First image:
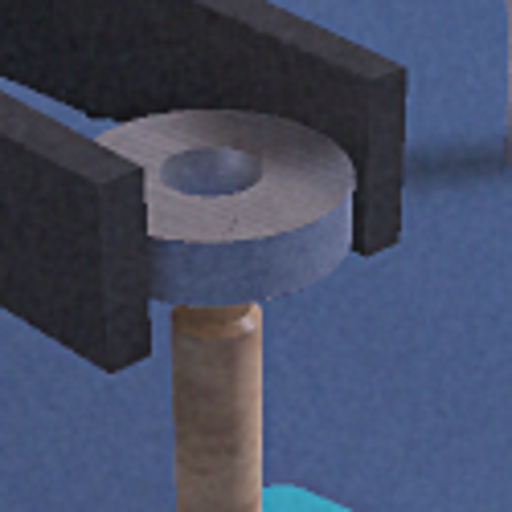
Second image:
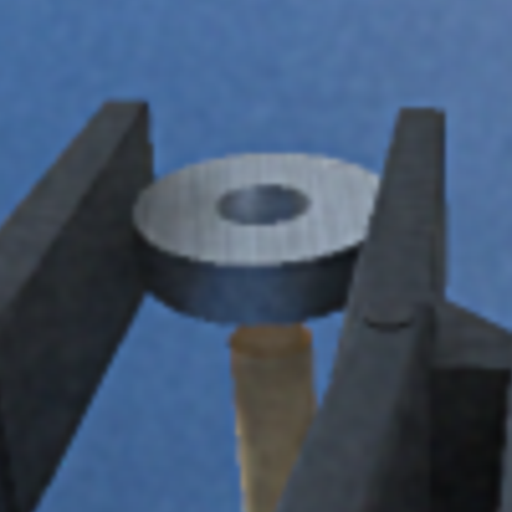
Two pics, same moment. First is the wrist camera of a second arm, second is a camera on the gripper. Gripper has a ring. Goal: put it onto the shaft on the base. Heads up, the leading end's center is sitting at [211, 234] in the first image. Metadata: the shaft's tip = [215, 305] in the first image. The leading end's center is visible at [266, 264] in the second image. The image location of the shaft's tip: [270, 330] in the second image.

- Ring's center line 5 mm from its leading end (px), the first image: [210, 195]
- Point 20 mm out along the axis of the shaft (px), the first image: [213, 152]
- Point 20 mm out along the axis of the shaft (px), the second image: [260, 185]
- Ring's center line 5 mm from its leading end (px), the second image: [264, 227]
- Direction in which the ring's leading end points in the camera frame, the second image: [-0.01, 0.96, 0.29]
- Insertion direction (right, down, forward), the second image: [-0.01, 0.95, 0.30]
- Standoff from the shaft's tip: 9 mm
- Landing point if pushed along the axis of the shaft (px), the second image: [271, 331]
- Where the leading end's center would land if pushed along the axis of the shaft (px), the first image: [212, 305]
